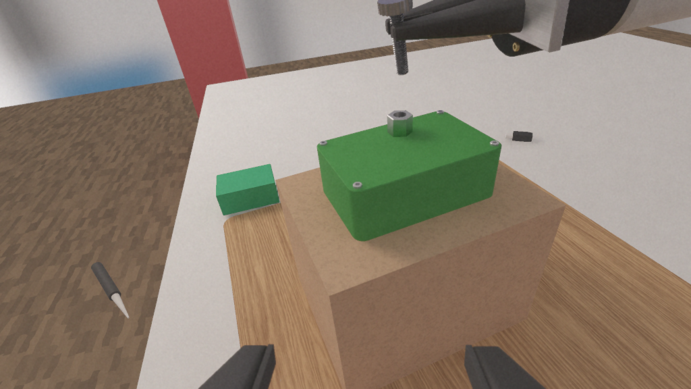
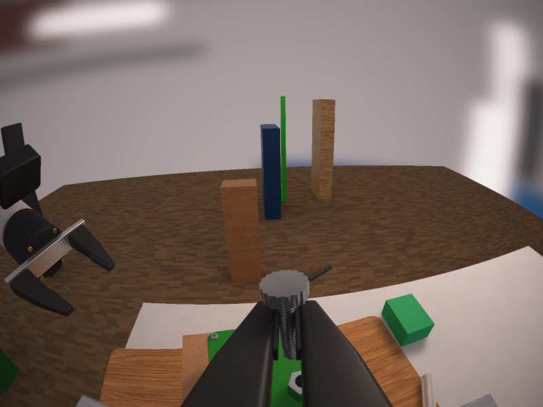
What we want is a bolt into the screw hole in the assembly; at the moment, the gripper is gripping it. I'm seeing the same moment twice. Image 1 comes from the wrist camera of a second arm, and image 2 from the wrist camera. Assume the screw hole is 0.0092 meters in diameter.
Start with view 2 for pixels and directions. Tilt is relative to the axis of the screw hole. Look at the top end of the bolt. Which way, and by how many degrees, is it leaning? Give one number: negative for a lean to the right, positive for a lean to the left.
+6°
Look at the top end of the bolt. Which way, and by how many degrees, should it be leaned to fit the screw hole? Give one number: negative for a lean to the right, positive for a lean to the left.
-6°
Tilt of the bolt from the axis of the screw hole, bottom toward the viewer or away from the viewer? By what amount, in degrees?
7° toward
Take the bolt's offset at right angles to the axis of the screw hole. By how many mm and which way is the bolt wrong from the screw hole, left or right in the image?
8 mm left
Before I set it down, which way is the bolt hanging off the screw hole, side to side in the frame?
Left
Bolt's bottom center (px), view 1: [402, 72]
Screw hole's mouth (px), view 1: [399, 114]
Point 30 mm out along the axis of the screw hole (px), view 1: [399, 70]
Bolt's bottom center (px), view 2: [291, 354]
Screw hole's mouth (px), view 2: [303, 381]
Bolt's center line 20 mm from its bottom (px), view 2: [288, 325]
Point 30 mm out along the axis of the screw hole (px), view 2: [307, 355]
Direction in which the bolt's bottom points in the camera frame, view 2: [0.11, 0.96, 0.26]
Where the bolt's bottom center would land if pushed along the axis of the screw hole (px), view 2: [289, 381]
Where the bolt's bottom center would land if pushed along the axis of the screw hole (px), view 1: [402, 119]
